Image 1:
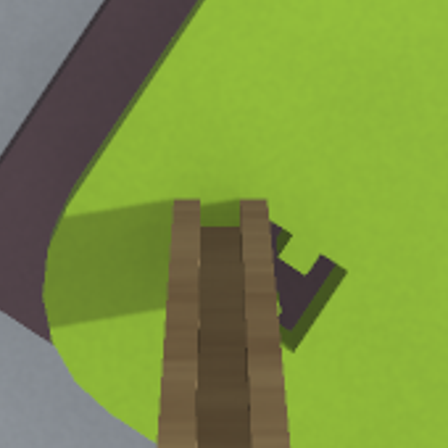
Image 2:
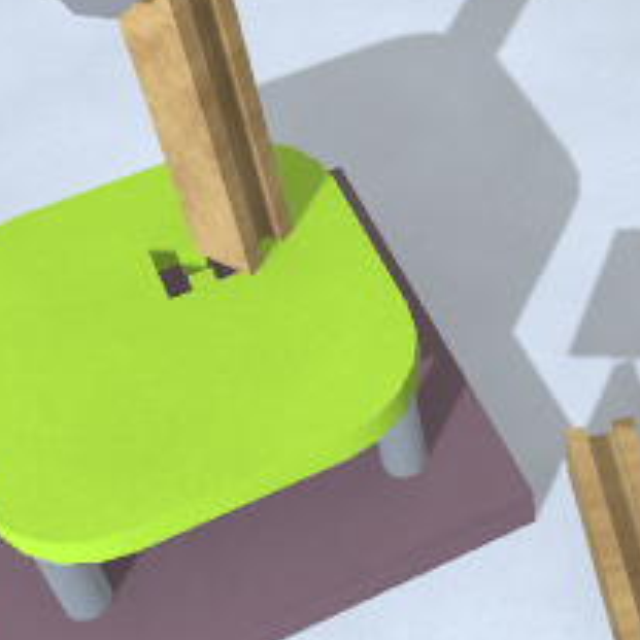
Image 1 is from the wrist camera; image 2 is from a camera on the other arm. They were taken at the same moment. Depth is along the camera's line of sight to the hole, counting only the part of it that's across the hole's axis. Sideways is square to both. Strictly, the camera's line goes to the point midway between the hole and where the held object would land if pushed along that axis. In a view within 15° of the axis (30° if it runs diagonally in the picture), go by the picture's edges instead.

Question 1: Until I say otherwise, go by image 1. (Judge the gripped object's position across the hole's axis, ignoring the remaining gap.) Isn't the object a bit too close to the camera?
Yes
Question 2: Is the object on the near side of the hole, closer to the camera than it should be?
Yes
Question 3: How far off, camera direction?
3.7 mm too close to the camera.
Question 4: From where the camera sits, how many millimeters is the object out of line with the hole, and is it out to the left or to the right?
4.7 mm, to the left
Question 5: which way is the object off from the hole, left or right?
left
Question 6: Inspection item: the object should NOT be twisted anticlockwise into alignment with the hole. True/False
True
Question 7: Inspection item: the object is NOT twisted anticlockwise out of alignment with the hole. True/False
False
